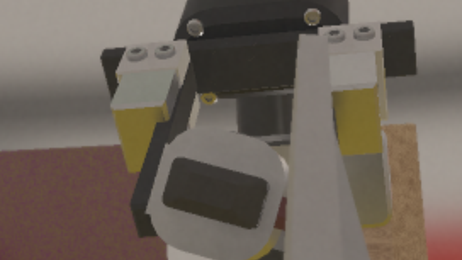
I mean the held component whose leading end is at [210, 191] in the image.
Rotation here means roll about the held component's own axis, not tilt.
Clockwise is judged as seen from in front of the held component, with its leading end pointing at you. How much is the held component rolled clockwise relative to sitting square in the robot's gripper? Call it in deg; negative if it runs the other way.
19
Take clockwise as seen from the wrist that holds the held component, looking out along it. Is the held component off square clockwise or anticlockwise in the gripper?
anticlockwise
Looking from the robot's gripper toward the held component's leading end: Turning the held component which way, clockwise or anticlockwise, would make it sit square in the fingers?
clockwise
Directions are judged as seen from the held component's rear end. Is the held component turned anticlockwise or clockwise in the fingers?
anticlockwise
